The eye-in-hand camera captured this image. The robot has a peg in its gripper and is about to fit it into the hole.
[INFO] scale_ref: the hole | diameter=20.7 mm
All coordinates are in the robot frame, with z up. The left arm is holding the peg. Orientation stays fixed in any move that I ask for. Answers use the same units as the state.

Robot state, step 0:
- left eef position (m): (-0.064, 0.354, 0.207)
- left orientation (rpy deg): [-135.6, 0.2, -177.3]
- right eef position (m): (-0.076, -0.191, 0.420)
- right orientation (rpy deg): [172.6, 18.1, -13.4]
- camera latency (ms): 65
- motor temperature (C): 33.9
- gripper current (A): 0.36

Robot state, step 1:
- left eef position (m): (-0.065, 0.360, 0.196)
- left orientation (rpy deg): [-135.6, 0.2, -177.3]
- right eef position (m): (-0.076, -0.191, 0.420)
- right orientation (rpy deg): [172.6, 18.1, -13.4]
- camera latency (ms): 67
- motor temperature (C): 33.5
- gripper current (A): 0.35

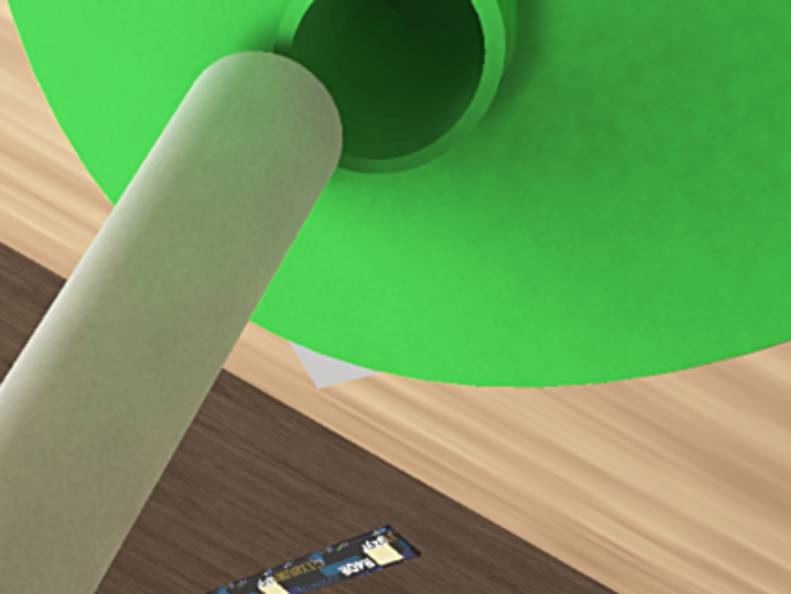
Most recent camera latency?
67 ms

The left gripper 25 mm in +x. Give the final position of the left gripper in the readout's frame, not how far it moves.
(-0.040, 0.360, 0.196)
